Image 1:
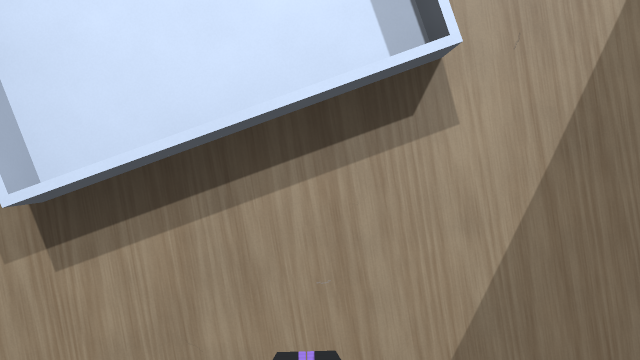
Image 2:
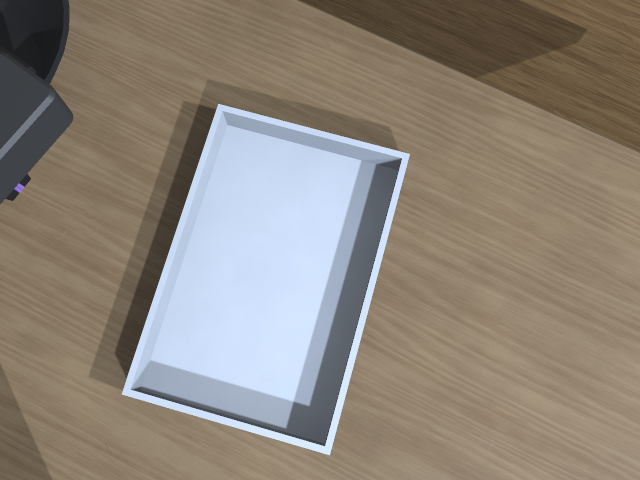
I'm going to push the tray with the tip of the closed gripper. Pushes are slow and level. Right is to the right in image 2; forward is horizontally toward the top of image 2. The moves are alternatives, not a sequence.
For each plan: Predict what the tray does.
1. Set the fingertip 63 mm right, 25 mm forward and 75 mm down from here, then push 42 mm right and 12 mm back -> It slides, and turns clockwise by about 10° (seen from above).
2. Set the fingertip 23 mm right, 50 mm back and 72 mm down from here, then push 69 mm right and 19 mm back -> It slides, and turns counterclockwise by about 15° (seen from above).
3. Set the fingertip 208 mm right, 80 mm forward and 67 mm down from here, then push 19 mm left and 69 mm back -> It slides, and turns clockwise by about 10° (seen from above).
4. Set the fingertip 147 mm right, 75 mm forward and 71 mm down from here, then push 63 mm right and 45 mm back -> It slides, and turns clockwise by about 10° (seen from above).
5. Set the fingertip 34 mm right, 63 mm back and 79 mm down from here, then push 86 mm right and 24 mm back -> It slides, and turns counterclockwise by about 30° (seen from above).
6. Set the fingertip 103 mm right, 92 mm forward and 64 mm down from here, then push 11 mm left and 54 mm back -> It slides, and turns counterclockwise by about 10° (seen from above).
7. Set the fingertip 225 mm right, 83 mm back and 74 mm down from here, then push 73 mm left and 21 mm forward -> It slides, and turns clockwise by about 15° (seen from above).
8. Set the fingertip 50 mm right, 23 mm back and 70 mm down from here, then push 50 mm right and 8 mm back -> It slides along with almost no turn.
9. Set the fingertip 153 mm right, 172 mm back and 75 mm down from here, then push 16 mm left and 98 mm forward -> It slides along with almost no turn.
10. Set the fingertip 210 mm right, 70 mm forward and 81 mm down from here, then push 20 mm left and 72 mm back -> It slides, and turns clockwise by about 15° (seen from above).
